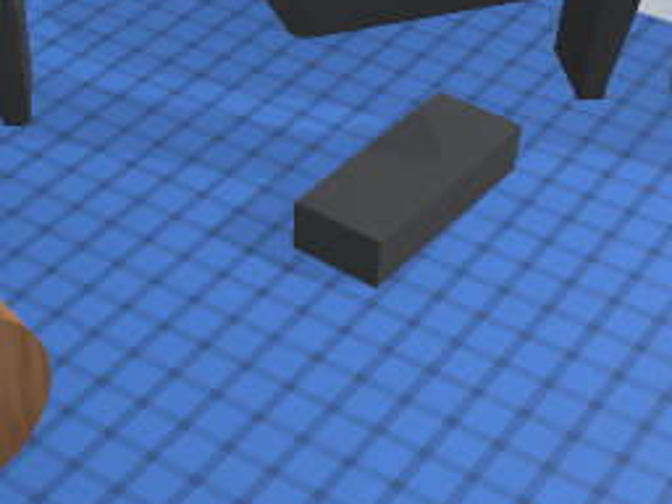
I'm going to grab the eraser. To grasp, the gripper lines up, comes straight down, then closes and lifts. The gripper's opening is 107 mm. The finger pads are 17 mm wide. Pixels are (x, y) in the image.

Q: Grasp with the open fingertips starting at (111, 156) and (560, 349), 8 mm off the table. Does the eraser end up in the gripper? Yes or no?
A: Yes
